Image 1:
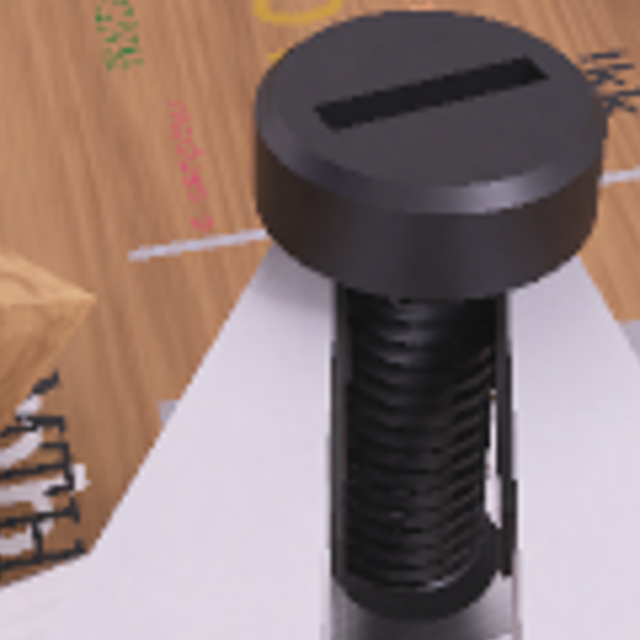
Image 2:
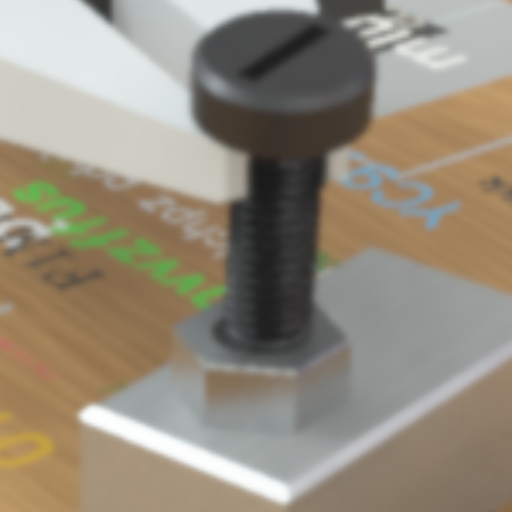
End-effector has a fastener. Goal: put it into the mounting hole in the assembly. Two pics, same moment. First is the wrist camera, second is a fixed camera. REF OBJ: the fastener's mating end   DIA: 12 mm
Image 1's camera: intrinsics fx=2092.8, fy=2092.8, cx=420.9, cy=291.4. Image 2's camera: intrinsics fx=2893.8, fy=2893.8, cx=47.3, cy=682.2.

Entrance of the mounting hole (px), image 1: (415, 549)
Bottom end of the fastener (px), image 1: (403, 541)
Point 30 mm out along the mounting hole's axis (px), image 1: (414, 282)
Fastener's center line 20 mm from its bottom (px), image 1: (416, 340)
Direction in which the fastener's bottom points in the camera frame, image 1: [-0.05, 0.78, 0.63]
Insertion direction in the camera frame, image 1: [0.00, 0.68, 0.74]
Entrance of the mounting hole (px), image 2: (261, 331)
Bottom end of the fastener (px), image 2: (267, 323)
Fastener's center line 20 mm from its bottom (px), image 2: (275, 195)
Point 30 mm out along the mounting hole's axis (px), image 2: (268, 118)
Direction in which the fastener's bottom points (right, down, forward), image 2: [0.00, 0.72, 0.69]
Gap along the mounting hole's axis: 1.0 mm
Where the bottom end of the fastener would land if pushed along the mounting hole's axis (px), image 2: (267, 330)
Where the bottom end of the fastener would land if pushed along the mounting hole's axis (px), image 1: (404, 549)
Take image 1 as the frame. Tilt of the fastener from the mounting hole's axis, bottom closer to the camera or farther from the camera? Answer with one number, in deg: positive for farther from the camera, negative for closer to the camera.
-9
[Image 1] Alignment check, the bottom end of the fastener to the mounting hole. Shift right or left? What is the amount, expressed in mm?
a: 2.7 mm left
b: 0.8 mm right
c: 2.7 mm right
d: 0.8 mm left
b
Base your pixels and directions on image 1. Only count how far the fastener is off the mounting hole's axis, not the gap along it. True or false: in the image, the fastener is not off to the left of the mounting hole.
False
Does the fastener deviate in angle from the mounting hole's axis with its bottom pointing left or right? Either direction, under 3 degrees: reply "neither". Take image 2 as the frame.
neither
